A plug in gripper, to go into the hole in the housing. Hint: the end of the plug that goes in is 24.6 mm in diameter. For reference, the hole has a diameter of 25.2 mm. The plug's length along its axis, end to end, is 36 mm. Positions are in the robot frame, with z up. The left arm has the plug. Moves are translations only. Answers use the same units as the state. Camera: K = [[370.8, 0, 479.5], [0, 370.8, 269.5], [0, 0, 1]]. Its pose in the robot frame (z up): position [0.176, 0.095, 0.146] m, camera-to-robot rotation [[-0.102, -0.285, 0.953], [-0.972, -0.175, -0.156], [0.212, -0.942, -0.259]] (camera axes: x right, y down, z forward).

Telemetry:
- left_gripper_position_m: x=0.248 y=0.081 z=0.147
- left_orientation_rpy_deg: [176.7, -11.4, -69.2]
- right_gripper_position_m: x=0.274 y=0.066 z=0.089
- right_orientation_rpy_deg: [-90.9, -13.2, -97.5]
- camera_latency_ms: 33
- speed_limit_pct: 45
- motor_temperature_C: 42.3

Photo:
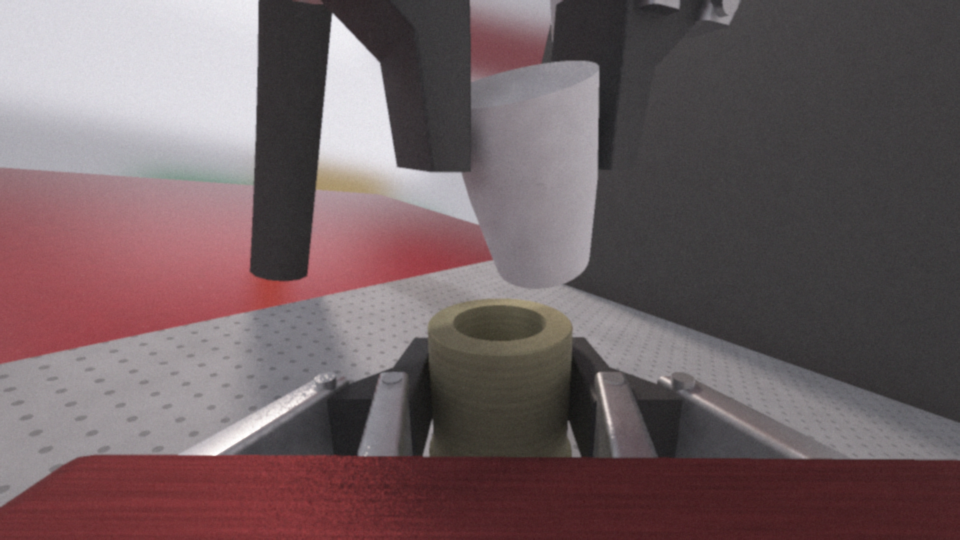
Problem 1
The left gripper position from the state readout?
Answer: x=0.248 y=0.081 z=0.147

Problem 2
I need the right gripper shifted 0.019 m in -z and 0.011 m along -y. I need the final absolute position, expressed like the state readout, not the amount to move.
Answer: x=0.274 y=0.055 z=0.070

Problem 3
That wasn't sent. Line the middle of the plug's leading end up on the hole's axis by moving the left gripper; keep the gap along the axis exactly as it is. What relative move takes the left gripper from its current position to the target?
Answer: x=0.014 y=0.007 z=-0.002
